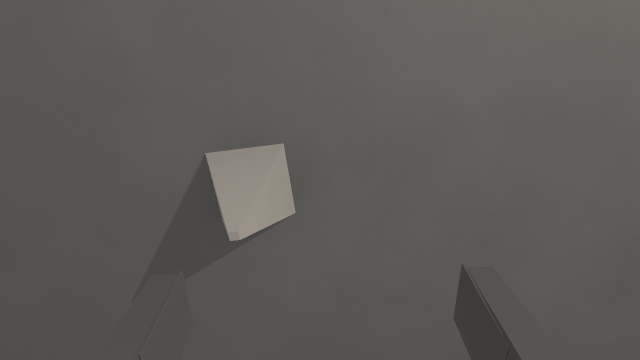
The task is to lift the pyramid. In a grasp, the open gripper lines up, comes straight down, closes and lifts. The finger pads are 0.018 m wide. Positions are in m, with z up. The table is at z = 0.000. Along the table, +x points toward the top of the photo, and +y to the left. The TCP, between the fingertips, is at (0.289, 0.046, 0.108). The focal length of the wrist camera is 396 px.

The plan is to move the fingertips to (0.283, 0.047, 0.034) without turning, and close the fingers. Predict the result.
A finger hits the pyramid on the way in.

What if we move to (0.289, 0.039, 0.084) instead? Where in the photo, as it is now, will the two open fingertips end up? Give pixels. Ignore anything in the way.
(233, 245) and (454, 240)

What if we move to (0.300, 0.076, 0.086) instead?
(104, 217) and (337, 212)

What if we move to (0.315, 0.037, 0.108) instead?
(214, 211) and (513, 203)
